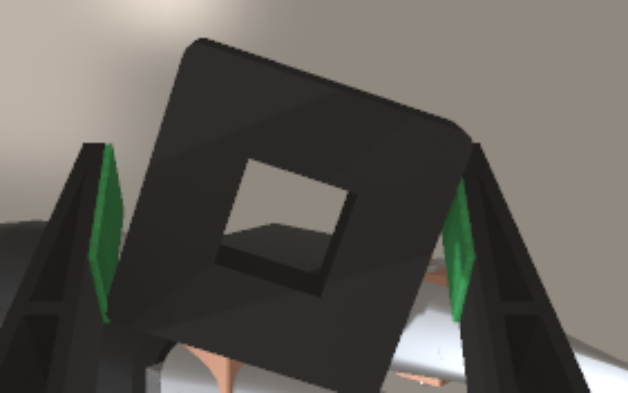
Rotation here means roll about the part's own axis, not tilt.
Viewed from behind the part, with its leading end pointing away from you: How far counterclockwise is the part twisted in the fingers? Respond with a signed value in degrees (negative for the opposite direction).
-18
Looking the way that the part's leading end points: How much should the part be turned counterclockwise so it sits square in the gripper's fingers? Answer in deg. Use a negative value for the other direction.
18
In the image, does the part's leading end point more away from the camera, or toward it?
away
